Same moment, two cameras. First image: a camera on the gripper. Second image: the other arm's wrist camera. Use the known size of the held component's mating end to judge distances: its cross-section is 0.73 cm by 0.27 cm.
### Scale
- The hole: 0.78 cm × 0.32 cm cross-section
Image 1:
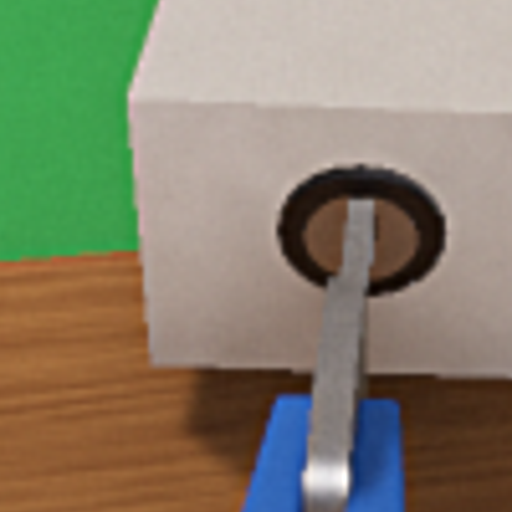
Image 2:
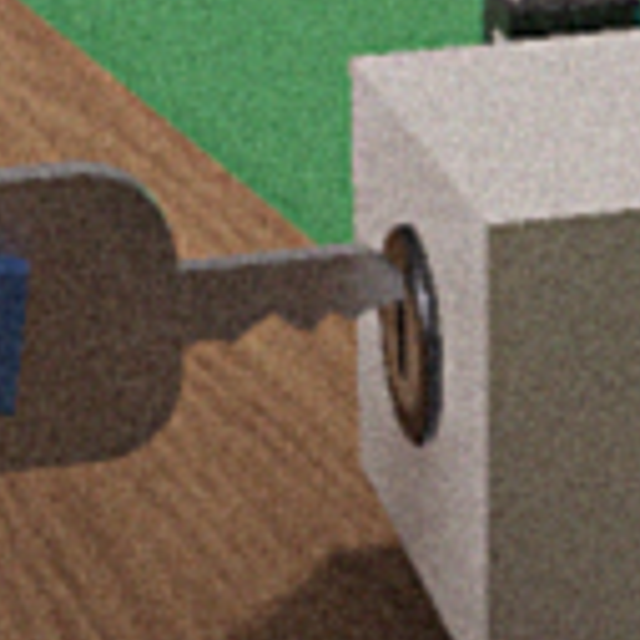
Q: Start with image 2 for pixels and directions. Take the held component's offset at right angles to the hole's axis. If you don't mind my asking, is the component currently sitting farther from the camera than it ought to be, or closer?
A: closer

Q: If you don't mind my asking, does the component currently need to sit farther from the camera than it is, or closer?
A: farther
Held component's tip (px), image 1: [362, 205]
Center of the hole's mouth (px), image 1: [361, 238]
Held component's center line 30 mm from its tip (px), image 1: [340, 417]
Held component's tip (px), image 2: [399, 281]
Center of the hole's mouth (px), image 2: [401, 336]
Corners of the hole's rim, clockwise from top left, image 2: [396, 289], [404, 302], [405, 383], [397, 370]
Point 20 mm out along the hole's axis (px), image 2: [184, 360]
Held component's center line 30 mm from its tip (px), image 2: [68, 317]
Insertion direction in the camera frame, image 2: [0.99, -0.12, 0.11]
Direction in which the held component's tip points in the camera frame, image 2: [0.99, -0.12, 0.11]
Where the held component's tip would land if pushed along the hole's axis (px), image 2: [400, 281]
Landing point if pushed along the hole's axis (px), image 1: [362, 204]

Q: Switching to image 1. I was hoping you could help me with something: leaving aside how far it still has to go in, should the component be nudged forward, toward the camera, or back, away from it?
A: back

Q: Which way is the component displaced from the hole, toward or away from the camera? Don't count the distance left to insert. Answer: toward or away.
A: toward
